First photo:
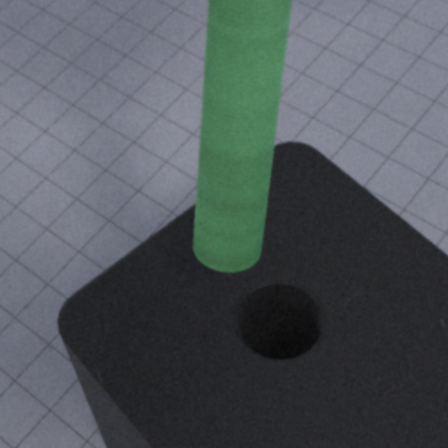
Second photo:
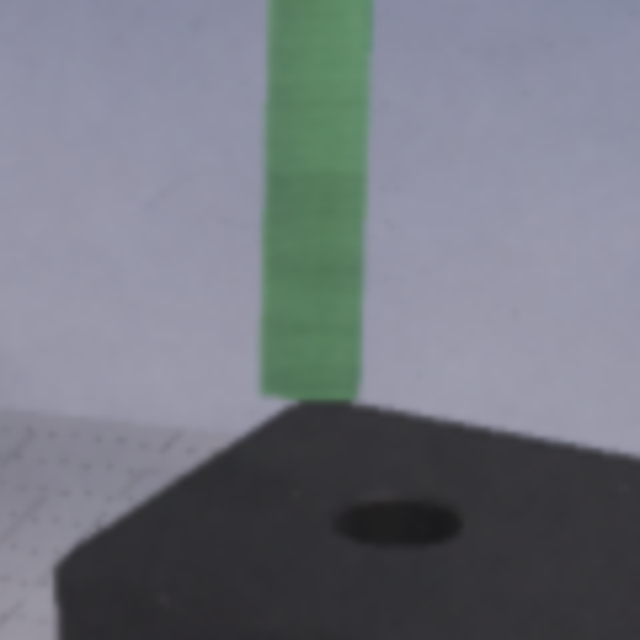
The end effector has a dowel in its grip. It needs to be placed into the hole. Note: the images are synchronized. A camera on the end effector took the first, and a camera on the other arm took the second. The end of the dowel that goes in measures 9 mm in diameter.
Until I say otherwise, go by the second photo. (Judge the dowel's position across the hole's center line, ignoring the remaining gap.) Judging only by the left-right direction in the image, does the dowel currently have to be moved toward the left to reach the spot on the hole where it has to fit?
No
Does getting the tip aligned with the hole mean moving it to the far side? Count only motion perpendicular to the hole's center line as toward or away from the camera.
no
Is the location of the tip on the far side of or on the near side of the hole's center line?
far side
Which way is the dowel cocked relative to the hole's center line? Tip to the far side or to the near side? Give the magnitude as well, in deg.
15 deg to the near side
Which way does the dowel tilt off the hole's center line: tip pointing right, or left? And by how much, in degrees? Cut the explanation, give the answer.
1 deg left
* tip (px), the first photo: [227, 247]
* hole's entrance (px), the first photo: [279, 318]
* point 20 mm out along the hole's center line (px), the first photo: [278, 241]
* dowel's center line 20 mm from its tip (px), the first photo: [238, 128]
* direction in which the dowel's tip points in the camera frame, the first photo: [0.00, 0.78, 0.62]
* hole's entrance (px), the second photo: [398, 518]
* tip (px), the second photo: [309, 395]
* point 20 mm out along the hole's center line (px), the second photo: [402, 302]
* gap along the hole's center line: 10.7 mm
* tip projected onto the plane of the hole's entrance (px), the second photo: [309, 508]
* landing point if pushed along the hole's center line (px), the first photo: [230, 287]
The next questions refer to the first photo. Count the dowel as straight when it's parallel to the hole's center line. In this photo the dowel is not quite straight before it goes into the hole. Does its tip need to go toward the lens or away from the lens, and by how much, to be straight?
Away from the lens, 13°
